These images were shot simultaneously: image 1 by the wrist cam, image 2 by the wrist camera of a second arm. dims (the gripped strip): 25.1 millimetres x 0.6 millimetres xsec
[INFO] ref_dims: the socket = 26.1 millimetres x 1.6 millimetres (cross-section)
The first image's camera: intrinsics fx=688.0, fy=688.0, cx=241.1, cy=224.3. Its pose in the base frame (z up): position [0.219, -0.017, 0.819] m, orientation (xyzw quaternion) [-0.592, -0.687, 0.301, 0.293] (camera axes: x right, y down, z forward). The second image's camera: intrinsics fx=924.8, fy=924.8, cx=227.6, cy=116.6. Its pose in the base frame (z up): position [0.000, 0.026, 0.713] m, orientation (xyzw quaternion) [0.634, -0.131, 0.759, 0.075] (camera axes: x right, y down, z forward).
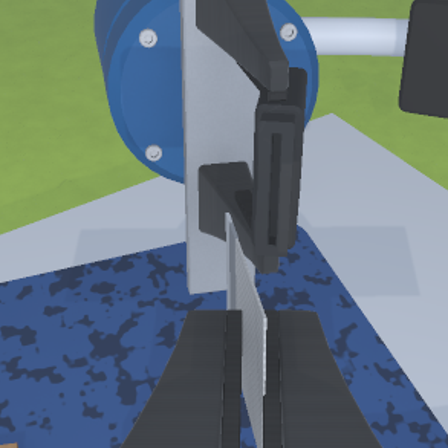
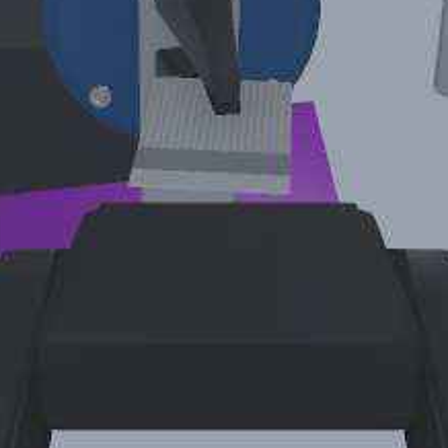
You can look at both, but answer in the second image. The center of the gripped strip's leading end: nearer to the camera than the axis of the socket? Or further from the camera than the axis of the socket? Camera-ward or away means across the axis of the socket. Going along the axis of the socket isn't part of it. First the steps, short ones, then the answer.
The second image: leading end at [208, 189], socket at [228, 229]
The first image: leading end at [228, 276], socket at [273, 192]
Let g be the gap along the axis, d the offset away from the second image's camera, and s the offset to the right in the second image
s ≈ -2.8 mm
In the second image it looks 6.2 mm out along the axis: 0.41 g - 0.91 d - 0.03 s = 6.2
In the first image it looks 16.1 mm out along the axis: 0.45 g + 0.12 d - 0.88 s = 16.1
Solving: g = 28.7 mm, d = 6.2 mm
Final answer: further
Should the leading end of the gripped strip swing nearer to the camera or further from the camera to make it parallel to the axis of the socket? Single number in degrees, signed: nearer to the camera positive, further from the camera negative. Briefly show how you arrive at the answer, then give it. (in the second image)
Leading end at [208, 189]
20 mm back along its center line: [218, 118]
If it were straight, that would be at [210, 147]
The difference has a component of 30.3 px nearer to the camera
At about 5.46 px/mm, that's 30.3 / 5.46 = 5.5 mm
Its back end leans asin(5.5 / 20) = 16° that way, so its leading end points further from the camera
Final answer: 16
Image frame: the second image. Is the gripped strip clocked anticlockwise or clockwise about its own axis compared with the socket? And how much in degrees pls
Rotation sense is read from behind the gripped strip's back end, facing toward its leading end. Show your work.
Across its leading end, its midline runs from [131, 185] to [286, 192]
Matched to the socket, that would run from [131, 186] to [286, 191]
So it's rolled about 1° anticlockwise
Final answer: 1° anticlockwise
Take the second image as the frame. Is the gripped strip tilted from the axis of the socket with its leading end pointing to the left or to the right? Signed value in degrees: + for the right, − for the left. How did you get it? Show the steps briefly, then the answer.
Leading end at [208, 189]
20 mm back along its center line: [218, 118]
If it were straight, that would be at [210, 147]
The difference has a component of 6.8 px to the right
At about 5.74 px/mm, that's 6.8 / 5.74 = 1.2 mm
Its back end leans asin(1.2 / 20) = 3° that way, so its leading end points to the left
Final answer: -3
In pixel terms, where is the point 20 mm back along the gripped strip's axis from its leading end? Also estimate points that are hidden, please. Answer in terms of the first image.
[247, 341]
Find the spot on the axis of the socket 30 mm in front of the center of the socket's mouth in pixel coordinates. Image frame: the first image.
[261, 269]
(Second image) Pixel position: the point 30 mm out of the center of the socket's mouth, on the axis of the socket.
[228, 149]
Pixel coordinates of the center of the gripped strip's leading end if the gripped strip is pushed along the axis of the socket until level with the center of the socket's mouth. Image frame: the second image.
[204, 272]
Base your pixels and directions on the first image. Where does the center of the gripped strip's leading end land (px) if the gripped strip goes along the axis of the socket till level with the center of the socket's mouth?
[245, 203]
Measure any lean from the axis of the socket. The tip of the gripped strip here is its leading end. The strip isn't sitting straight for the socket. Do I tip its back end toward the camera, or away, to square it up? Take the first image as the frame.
Away
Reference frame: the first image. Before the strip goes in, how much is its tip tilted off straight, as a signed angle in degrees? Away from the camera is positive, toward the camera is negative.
+6°
